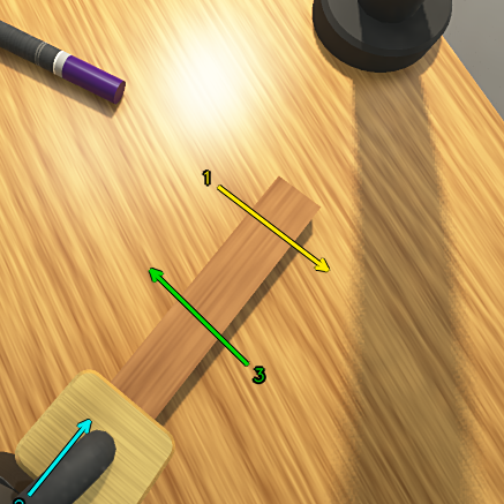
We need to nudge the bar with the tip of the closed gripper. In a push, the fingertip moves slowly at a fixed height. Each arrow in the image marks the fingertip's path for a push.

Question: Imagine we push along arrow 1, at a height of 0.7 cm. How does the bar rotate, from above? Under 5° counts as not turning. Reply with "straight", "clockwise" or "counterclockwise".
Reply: clockwise
